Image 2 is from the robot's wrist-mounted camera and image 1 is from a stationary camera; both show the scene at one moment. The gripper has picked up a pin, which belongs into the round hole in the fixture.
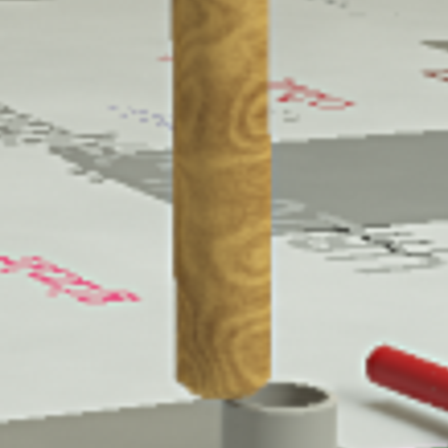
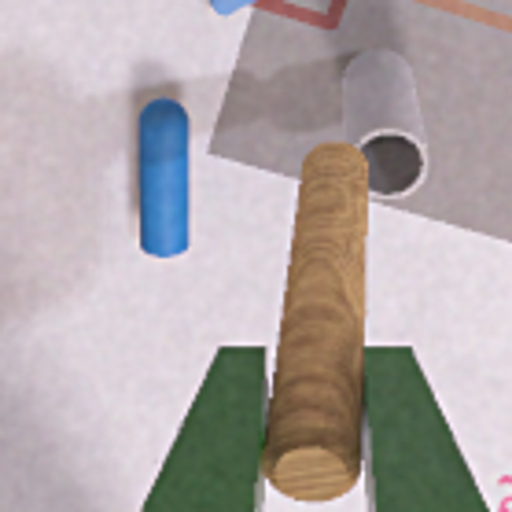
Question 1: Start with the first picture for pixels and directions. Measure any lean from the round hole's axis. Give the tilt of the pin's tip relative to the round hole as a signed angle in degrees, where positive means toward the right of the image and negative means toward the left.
+2°
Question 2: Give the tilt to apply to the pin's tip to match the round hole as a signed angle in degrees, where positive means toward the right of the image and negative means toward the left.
-2°
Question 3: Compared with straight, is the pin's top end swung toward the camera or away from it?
The top end is swung toward the camera.
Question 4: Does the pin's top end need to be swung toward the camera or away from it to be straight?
The top end needs to be swung away from the camera.
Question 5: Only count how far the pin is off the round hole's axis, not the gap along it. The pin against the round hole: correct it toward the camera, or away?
away
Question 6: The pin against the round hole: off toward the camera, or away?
toward the camera
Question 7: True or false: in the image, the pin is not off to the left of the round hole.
False
